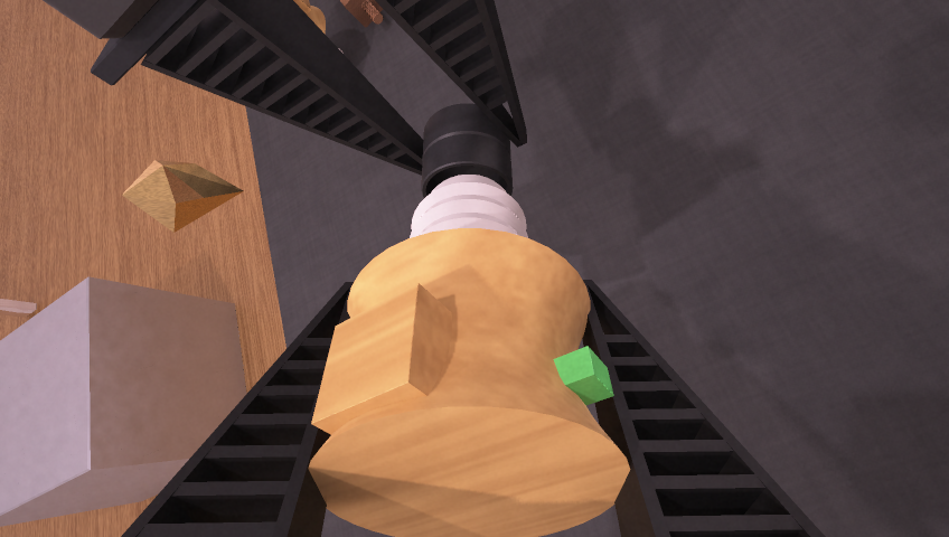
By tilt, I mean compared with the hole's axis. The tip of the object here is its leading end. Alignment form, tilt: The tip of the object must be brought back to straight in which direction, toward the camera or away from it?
The tip must be brought back 19° toward the camera.

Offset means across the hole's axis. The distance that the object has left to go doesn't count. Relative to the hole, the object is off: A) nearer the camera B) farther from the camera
A

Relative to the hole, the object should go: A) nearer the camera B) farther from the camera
B

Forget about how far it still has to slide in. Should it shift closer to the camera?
No
